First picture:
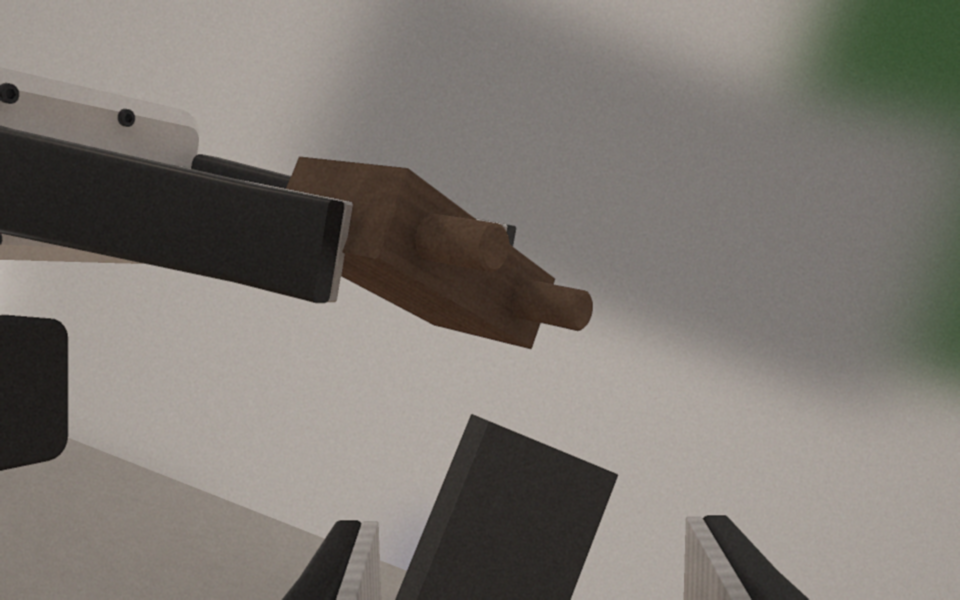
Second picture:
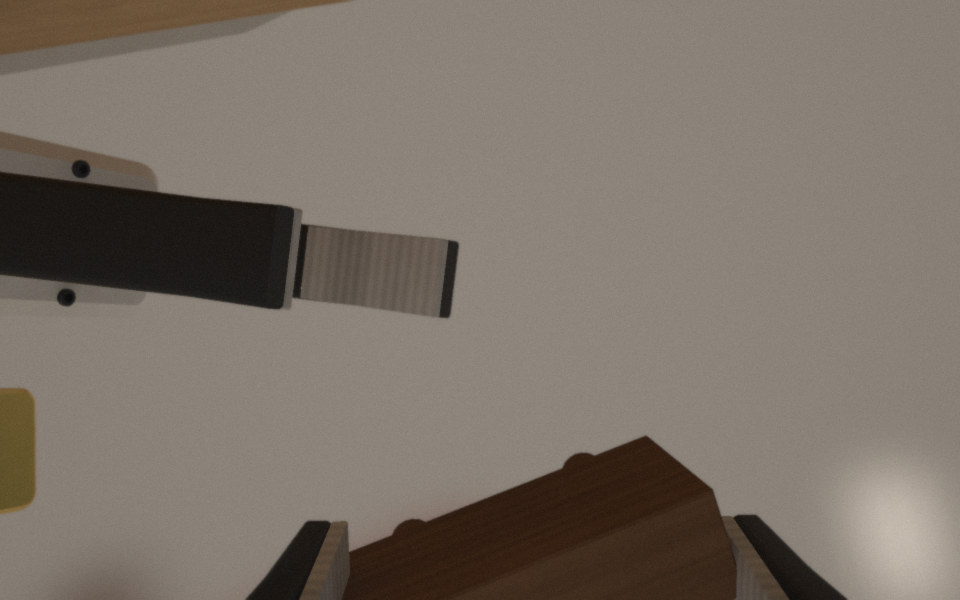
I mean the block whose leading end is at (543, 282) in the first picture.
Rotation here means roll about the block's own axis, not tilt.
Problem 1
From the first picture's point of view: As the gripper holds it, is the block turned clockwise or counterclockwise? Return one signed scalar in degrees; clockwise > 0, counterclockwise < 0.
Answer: 18
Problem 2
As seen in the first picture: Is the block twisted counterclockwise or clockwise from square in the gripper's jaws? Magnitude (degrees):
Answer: 18° clockwise
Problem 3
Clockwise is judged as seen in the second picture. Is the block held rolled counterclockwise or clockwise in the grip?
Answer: Counterclockwise
